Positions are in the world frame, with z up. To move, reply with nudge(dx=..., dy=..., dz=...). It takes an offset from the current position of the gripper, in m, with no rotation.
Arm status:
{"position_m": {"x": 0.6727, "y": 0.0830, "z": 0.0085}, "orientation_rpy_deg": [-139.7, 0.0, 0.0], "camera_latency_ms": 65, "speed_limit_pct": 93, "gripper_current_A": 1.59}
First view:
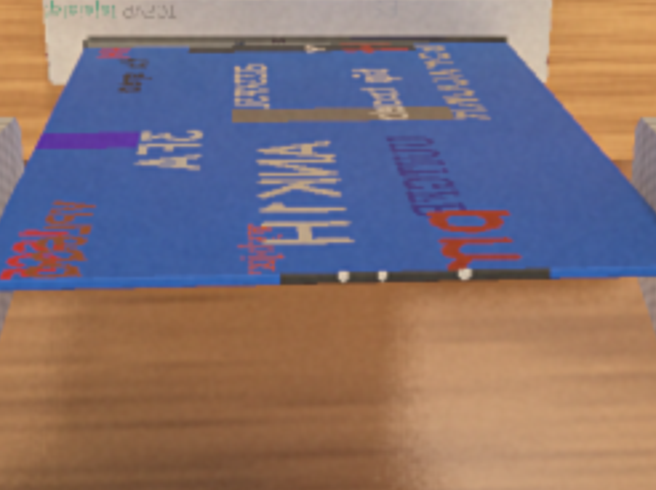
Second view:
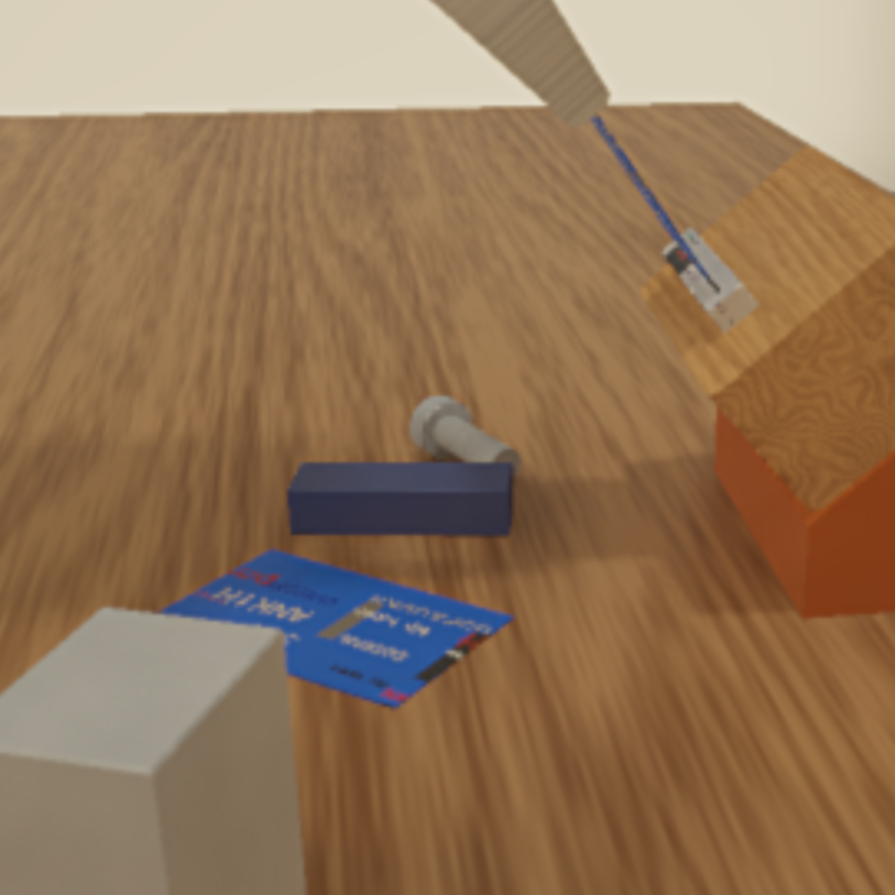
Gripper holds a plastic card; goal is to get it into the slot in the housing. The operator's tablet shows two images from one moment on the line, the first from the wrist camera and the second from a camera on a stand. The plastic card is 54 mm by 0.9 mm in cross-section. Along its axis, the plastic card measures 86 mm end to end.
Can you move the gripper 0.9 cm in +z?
nudge(dx=0.0000, dy=0.0000, dz=0.0090)
